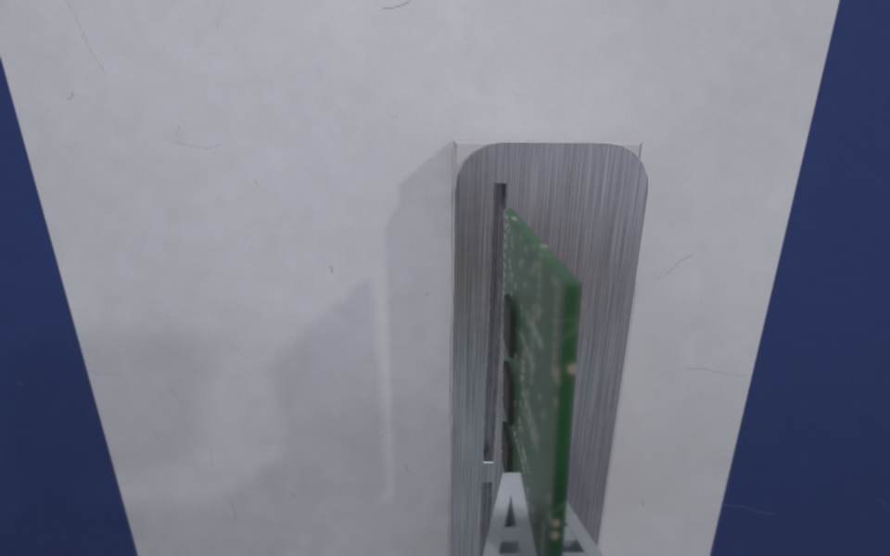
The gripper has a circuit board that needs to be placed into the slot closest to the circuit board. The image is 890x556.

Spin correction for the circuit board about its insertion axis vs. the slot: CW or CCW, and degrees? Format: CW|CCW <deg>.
CW 2
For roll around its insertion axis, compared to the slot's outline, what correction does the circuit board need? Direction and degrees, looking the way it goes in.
Clockwise 2°
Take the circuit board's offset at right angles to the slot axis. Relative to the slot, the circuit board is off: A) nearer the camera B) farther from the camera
B
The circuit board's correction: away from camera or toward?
Toward the camera.
